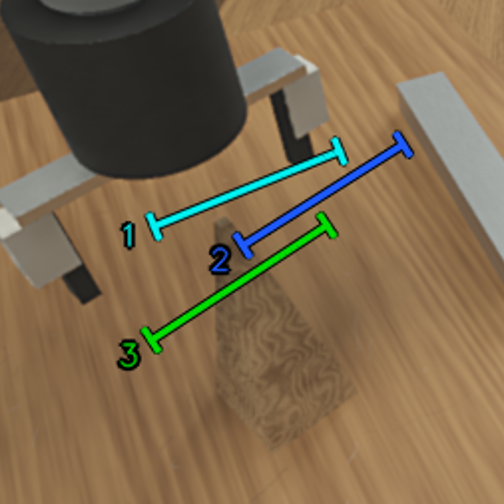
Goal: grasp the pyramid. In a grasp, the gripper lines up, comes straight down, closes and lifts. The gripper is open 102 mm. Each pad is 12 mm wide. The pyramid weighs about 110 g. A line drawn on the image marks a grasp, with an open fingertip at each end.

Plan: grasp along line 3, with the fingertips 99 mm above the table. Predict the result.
It's held firmly, and lifts cleanly.
